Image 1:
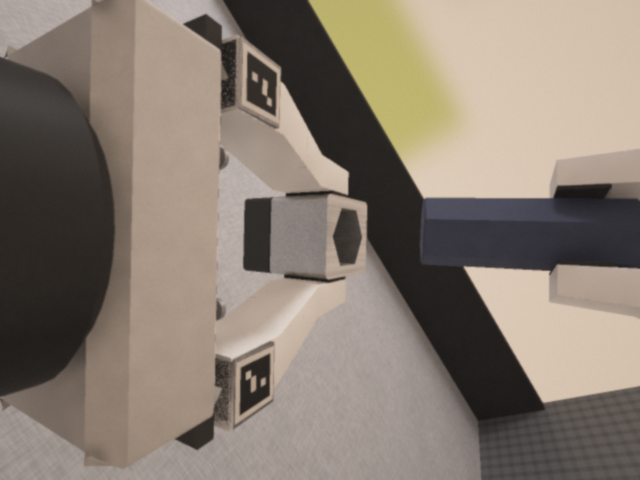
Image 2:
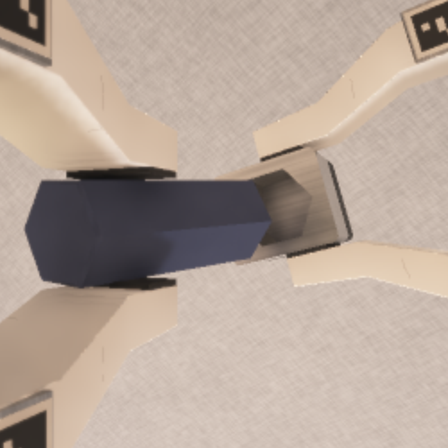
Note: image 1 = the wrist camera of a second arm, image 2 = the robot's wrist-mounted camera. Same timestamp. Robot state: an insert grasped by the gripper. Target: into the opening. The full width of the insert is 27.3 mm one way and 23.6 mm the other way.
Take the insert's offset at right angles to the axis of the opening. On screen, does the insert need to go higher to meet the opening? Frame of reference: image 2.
Yes
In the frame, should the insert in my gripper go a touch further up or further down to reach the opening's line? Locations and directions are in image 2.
up
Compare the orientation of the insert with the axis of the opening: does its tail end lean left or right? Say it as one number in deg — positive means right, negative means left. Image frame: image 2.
-17
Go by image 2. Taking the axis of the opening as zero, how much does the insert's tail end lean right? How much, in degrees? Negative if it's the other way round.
-17
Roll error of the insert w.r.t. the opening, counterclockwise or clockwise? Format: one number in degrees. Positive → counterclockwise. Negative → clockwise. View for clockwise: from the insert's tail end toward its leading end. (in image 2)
-19
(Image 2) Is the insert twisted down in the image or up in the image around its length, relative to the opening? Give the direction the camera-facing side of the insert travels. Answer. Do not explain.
Down
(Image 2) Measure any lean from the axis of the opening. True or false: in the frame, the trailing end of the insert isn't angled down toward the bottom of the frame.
False
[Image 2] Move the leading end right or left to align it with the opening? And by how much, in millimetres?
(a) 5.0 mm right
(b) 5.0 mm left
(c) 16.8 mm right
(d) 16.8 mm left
a
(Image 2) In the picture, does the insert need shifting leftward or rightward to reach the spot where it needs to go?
It needs shifting rightward.
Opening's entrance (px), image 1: (348, 237)
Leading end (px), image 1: (421, 231)
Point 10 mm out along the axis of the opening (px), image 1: (369, 237)
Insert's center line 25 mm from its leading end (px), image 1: (490, 233)
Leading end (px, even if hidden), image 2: (234, 218)
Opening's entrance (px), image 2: (272, 207)
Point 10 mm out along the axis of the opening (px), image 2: (265, 206)
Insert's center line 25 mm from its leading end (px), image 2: (183, 222)
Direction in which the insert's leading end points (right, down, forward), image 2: [0.69, -0.06, 0.72]
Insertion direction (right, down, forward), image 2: [0.46, 0.00, 0.89]
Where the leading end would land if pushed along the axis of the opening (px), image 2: (258, 220)
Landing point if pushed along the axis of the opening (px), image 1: (354, 230)
